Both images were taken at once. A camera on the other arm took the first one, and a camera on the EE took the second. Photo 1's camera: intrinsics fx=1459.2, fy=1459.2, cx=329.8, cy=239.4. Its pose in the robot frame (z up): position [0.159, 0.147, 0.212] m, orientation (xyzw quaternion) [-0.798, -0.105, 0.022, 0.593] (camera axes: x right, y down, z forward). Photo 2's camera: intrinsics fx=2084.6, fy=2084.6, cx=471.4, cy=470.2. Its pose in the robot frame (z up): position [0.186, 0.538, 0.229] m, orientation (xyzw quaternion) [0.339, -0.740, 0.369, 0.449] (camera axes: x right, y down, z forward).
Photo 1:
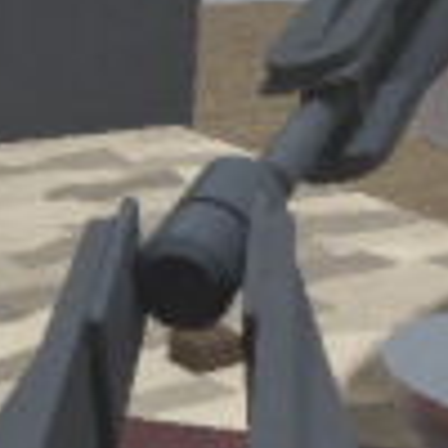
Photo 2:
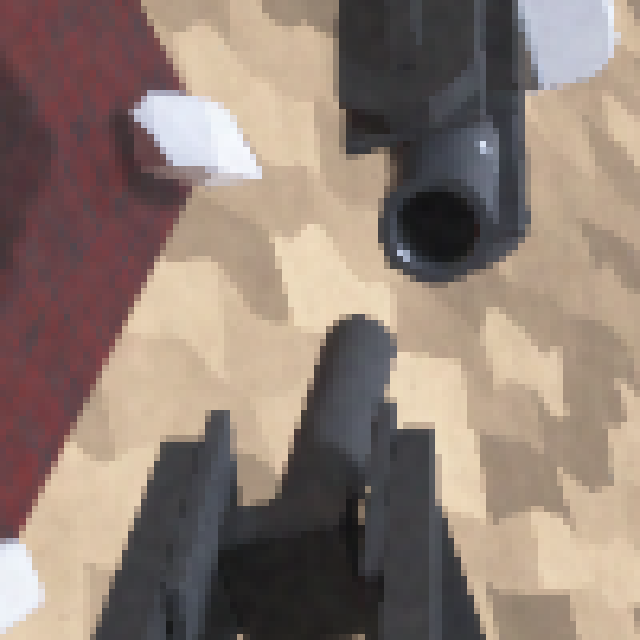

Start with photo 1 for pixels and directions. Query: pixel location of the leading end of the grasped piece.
[268, 185]
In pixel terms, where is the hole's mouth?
[239, 199]
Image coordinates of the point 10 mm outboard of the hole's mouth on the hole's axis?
[258, 172]
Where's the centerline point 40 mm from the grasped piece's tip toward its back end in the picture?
[326, 103]
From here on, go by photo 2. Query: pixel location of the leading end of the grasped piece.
[360, 346]
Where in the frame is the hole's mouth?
[435, 230]
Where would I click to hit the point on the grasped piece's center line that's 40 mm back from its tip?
[309, 536]
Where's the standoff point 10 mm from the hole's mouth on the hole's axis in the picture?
[429, 264]
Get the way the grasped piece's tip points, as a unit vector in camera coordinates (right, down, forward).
[0.06, -0.45, 0.89]
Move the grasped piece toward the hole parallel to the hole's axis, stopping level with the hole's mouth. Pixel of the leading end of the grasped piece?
[378, 262]
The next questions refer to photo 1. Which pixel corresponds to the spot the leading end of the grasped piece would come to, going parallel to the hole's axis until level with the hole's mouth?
[228, 247]
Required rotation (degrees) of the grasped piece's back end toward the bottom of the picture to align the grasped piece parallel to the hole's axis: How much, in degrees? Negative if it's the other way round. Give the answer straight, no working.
-1
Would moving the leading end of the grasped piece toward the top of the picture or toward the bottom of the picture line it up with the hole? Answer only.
Up
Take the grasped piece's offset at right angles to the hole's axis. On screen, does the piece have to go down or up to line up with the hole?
Up
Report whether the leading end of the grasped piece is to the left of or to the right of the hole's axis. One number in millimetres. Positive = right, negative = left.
-1.8
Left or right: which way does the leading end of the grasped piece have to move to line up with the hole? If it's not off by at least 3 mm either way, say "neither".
neither
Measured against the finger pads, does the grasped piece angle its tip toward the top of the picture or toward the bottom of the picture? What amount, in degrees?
Up, 4 degrees
